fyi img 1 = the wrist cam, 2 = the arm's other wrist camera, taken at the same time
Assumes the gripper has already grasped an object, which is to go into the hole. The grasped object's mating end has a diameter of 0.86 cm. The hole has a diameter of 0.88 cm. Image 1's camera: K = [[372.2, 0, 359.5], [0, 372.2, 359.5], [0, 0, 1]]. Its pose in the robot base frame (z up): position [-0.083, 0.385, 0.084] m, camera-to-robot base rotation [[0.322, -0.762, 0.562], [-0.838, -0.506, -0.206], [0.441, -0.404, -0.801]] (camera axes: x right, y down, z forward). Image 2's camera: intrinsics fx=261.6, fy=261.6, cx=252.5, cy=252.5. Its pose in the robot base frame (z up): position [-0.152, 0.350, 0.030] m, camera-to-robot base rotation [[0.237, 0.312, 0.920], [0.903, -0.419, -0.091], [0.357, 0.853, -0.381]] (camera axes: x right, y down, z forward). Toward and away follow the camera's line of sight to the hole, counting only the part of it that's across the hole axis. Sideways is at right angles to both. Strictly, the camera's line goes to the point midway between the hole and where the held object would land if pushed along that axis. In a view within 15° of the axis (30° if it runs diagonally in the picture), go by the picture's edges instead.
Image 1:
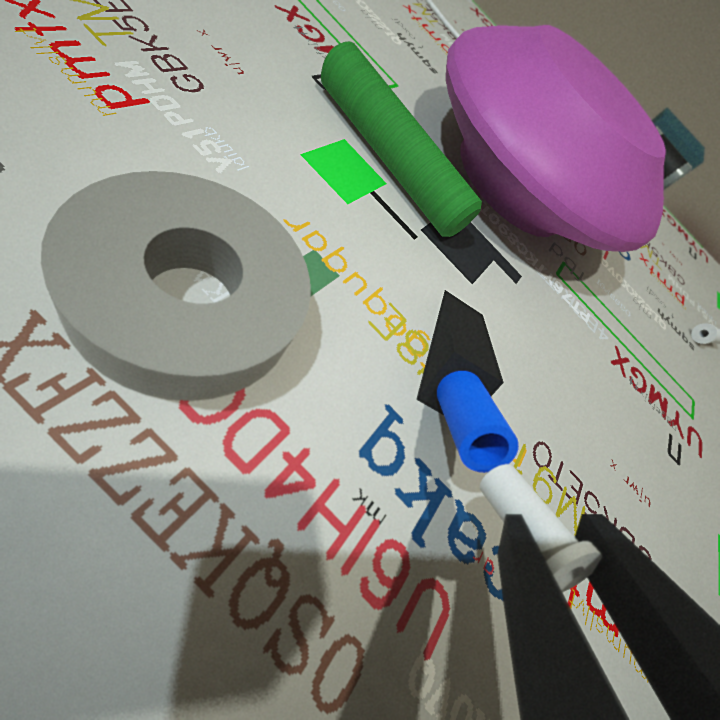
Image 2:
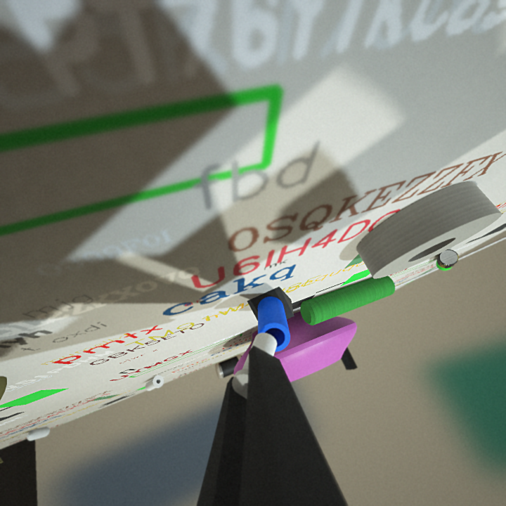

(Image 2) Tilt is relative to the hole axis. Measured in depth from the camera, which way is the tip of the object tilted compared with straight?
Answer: Toward the camera

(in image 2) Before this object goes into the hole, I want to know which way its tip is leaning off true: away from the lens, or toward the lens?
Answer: Toward the lens

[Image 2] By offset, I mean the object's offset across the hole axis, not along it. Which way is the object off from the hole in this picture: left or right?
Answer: left

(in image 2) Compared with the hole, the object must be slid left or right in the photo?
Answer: Right

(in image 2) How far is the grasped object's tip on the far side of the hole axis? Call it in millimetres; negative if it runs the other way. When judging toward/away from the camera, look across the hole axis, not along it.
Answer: -2

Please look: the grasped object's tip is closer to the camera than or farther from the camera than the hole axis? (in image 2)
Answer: Closer

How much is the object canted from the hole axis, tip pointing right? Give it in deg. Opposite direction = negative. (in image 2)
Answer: 17

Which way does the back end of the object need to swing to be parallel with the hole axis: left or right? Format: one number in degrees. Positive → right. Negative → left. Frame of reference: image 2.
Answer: 17
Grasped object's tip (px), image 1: (497, 479)
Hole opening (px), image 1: (488, 449)
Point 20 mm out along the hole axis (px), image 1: (525, 522)
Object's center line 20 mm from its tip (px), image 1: (569, 570)
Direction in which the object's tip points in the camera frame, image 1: [-0.31, -0.51, 0.80]
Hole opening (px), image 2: (274, 337)
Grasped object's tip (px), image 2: (265, 341)
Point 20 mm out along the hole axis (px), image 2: (278, 371)
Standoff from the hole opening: 5 mm
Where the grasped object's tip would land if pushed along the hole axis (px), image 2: (265, 334)
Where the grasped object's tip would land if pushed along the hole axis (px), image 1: (489, 463)
